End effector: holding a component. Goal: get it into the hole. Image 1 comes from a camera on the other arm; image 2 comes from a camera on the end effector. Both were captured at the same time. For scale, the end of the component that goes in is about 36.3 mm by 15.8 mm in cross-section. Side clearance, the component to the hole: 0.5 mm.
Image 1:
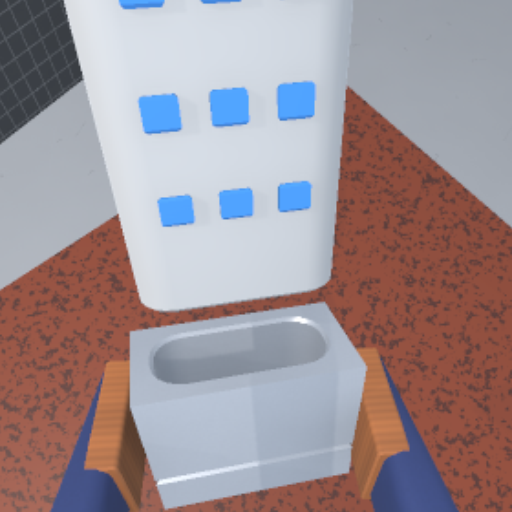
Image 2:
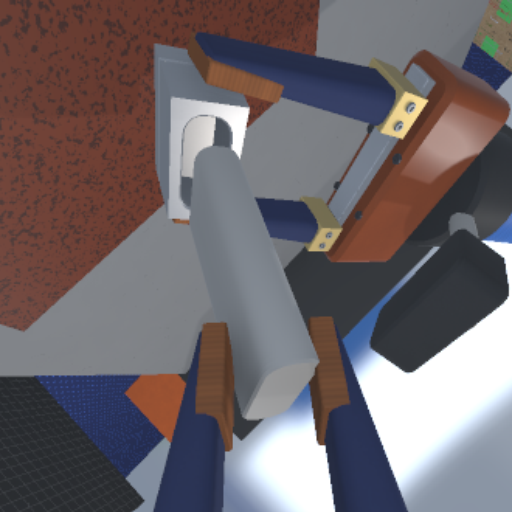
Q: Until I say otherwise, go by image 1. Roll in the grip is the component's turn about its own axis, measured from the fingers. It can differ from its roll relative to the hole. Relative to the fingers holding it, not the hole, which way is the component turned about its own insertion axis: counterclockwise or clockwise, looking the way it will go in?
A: Clockwise

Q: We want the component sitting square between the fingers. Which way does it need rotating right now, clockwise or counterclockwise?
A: It needs rotating counterclockwise, by 17°.
